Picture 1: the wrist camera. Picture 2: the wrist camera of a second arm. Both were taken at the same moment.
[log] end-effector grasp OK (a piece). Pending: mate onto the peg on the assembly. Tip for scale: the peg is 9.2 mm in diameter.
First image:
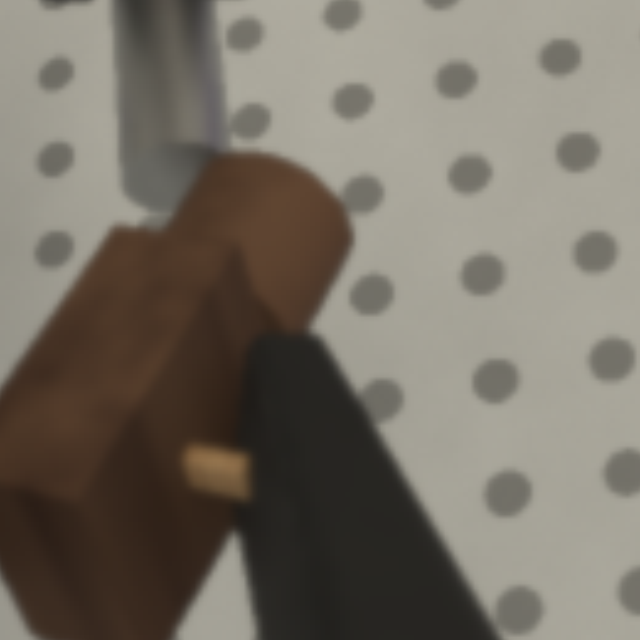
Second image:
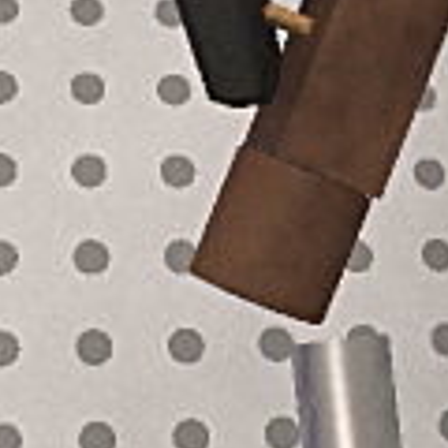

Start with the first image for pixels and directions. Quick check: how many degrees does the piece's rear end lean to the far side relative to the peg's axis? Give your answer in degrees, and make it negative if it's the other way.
-8
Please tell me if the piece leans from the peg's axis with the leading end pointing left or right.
Right
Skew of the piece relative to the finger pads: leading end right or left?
Right
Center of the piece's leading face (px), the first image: [275, 213]
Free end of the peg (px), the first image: [177, 178]
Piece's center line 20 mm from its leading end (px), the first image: [160, 403]
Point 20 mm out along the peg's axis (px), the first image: [193, 395]
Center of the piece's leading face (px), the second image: [254, 298]
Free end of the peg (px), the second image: [339, 340]
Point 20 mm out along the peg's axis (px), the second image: [313, 127]
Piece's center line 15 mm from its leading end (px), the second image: [316, 146]
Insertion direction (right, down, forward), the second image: [0.11, 0.99, -0.12]
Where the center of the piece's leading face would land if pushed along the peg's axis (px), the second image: [260, 349]
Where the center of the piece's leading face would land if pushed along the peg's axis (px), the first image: [269, 166]
